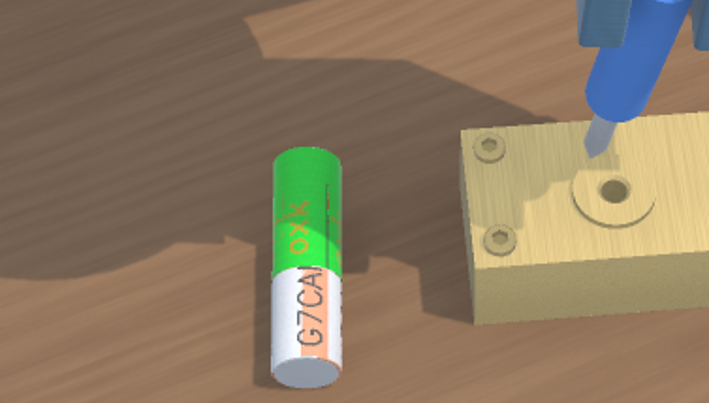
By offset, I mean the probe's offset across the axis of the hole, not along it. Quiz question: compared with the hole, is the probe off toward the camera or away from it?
Away from it
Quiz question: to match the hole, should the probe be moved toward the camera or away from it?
Toward it
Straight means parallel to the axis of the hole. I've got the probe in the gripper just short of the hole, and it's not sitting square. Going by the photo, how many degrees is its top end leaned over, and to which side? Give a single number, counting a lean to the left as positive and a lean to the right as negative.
-7°
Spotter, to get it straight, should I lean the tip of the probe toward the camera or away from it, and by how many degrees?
Toward the camera, 10°
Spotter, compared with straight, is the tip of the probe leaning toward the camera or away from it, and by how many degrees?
Away from the camera, 10°
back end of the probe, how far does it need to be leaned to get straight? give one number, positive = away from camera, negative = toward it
+10°
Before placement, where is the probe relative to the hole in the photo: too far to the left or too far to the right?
It's too far to the left.
